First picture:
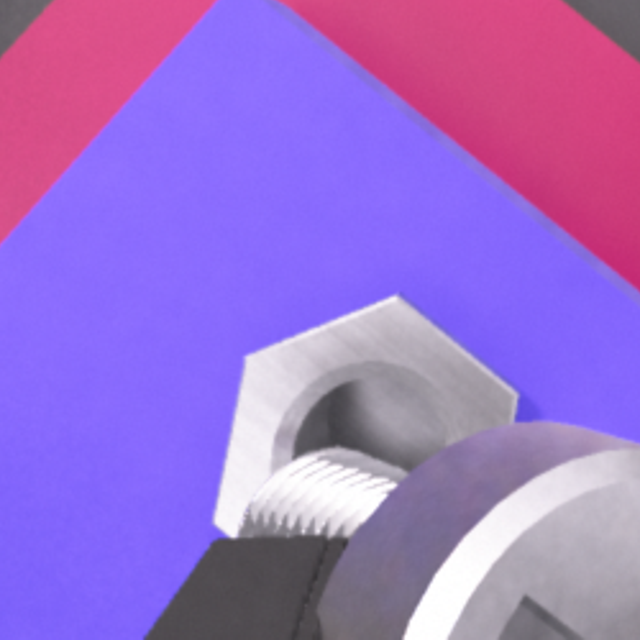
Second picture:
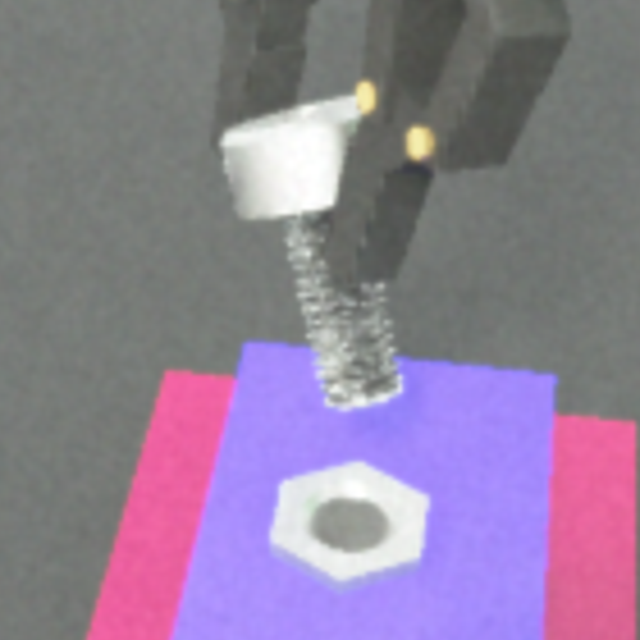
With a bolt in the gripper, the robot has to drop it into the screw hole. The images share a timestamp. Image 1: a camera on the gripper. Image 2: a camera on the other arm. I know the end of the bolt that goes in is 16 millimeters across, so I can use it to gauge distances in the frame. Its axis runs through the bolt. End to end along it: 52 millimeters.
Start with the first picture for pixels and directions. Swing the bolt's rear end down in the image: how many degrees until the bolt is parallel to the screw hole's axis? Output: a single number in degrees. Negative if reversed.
0
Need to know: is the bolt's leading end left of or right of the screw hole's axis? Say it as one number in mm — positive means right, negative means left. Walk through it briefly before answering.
Tip at [318, 539], screw hole at [367, 458]
Gap along the axis ≈ 31.1 mm
Pushed straight in, it lands at [365, 467]
Its miss has a component of 1.0 px left
Scale that way ≈ 9.31 px/mm
Offset = 1.0 / 9.31 = 0.1 mm
=> -0.1
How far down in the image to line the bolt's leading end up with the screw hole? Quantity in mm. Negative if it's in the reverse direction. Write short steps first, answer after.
Tip at [318, 539], screw hole at [367, 458]
Gap along the axis ≈ 31.1 mm
Pushed straight in, it lands at [365, 467]
Its miss has a component of 8.9 px down in the image
Scale that way ≈ 9.55 px/mm
Offset = 8.9 / 9.55 = 0.9 mm
=> -0.9
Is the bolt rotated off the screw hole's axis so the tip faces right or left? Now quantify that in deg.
29° left
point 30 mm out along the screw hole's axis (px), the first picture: [322, 525]
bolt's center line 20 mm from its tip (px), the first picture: [409, 591]
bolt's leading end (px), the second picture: [363, 397]
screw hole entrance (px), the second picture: [350, 516]
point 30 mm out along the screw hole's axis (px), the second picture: [359, 402]
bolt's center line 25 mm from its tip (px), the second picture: [335, 266]
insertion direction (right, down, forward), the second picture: [-0.04, 0.64, 0.76]
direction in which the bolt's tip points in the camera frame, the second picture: [0.22, 0.89, 0.41]
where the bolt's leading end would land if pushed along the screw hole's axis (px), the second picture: [354, 515]
